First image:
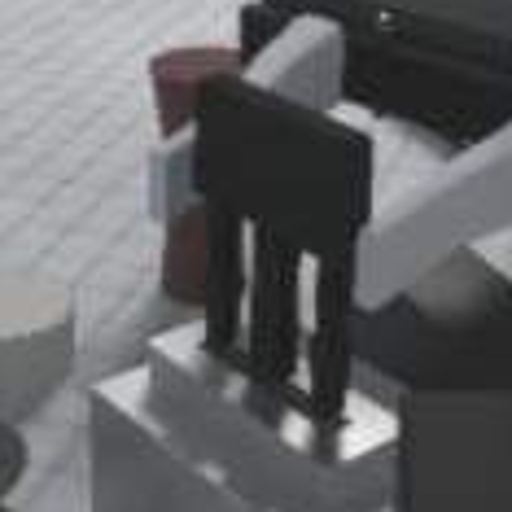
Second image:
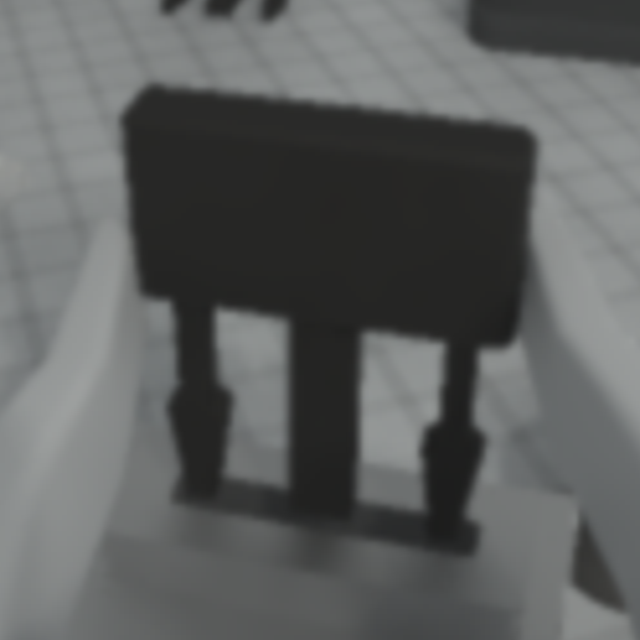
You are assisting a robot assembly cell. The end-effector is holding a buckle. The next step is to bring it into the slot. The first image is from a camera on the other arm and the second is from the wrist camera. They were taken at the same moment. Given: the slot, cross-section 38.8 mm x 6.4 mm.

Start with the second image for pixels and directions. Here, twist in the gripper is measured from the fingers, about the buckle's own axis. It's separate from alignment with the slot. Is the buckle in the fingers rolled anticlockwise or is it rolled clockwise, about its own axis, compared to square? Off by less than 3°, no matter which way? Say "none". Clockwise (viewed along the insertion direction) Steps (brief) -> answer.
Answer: Across its leading end, its midline runs from x=191, y=480 to x=461, y=527
Square in the fingers, that would run from x=184, y=505 to x=462, y=501
So it's rolled about 15° clockwise
Final answer: clockwise
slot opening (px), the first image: x=271, y=382
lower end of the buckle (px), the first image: x=272, y=373
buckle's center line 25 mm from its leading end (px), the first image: x=276, y=248
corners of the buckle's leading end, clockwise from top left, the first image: x=205, y=340, x=226, y=331, x=346, y=410, x=324, y=420
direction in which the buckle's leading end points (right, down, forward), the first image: [-0.01, 0.98, 0.21]
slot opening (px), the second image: x=324, y=512
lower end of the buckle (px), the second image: x=323, y=504
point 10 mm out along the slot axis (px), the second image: x=325, y=453
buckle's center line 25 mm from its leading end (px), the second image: x=325, y=341
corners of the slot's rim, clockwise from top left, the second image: x=182, y=467, x=483, y=521, x=475, y=559, x=166, y=502
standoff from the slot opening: 1.6 mm
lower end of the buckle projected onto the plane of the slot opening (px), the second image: x=323, y=513
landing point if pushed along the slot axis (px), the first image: x=272, y=381
